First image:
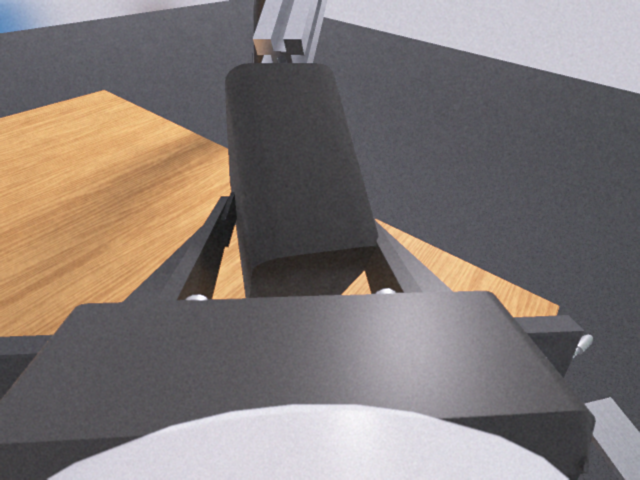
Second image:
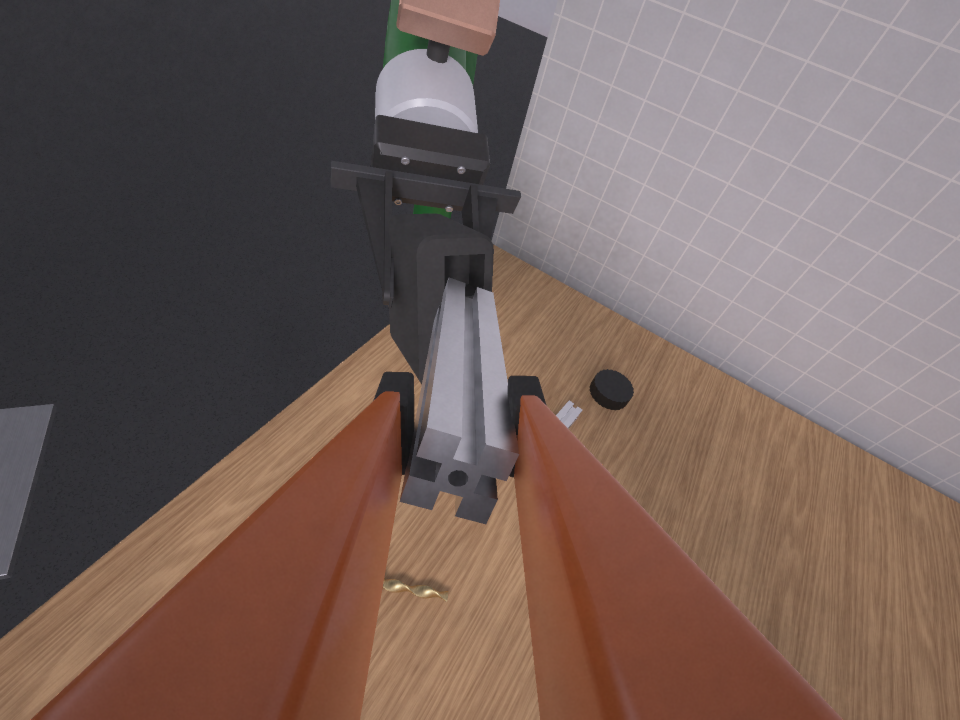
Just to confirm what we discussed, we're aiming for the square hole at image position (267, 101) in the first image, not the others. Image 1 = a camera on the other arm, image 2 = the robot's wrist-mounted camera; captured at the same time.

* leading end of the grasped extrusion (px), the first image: (282, 60)
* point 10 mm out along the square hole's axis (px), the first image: (263, 81)
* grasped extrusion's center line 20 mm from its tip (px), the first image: (291, 28)
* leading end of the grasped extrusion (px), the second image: (463, 306)
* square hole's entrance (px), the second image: (464, 276)
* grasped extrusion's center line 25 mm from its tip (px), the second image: (462, 326)
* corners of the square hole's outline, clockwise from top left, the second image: (444, 256), (484, 253), (483, 294), (444, 298)
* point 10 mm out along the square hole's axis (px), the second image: (472, 281)
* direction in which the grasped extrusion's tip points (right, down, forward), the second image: [-0.02, -0.41, 0.91]
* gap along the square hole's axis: 26.9 mm
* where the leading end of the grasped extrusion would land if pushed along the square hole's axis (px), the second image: (443, 289)
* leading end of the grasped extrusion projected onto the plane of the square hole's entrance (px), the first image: (293, 111)

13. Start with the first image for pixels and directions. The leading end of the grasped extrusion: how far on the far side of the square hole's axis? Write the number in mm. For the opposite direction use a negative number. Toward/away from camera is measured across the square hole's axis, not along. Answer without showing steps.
8.1

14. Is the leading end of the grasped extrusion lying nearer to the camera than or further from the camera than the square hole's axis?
further

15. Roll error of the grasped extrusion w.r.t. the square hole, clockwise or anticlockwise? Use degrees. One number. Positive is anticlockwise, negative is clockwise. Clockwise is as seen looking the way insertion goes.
-18

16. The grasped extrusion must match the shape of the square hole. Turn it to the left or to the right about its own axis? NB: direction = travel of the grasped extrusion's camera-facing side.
right

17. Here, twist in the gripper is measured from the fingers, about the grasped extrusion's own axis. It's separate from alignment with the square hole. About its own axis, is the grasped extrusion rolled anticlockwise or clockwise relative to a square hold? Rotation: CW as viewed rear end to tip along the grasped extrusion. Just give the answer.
clockwise

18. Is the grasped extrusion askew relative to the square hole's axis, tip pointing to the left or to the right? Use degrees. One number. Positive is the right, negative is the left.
-20

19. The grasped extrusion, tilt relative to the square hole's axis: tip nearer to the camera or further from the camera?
nearer

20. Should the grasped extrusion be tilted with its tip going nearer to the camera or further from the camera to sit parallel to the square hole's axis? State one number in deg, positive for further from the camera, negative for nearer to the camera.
5

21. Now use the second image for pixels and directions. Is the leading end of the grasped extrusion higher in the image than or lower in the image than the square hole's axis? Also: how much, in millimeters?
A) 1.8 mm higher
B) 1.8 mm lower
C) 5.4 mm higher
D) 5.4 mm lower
D
